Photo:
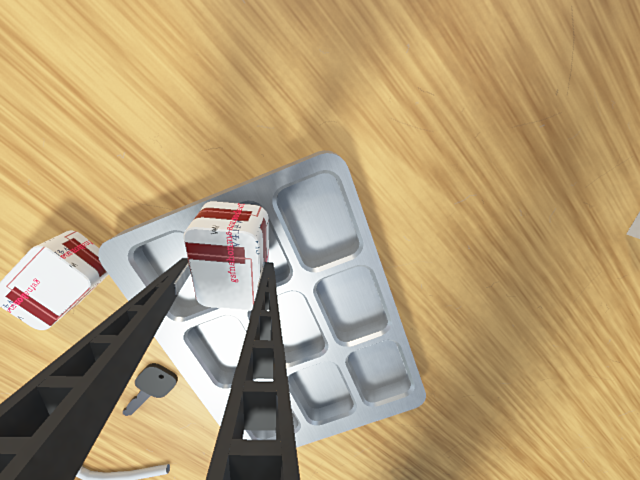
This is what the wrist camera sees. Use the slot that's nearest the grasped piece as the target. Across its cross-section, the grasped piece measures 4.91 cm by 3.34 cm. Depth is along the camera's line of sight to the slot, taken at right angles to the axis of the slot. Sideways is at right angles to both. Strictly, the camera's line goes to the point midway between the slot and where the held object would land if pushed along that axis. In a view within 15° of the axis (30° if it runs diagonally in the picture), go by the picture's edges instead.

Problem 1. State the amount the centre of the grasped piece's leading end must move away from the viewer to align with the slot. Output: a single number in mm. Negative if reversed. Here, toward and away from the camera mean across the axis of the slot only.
5.9

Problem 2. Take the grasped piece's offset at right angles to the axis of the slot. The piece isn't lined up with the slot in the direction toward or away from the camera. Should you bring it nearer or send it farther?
Farther

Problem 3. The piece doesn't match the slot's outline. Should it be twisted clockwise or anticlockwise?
anticlockwise

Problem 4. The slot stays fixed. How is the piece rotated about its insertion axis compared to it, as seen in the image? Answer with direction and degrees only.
clockwise 26 degrees

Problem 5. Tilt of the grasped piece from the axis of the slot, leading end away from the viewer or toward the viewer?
toward

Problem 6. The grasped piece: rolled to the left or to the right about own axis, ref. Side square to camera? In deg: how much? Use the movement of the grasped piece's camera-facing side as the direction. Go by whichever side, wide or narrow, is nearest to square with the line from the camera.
22° left

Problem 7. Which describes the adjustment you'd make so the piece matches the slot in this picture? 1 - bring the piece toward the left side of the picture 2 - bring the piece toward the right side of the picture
2

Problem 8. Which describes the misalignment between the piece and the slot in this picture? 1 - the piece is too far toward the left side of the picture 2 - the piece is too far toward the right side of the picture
1
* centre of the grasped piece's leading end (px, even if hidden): (238, 243)
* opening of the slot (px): (247, 252)
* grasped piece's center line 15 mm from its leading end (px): (230, 260)
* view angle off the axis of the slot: 25°
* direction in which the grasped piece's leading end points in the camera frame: [0.03, -0.56, 0.83]
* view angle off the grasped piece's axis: 38°
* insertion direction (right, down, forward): [-0.06, -0.36, 0.93]
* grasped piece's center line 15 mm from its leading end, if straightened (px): (232, 254)
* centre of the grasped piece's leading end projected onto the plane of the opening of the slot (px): (240, 238)
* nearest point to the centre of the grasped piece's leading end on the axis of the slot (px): (245, 256)
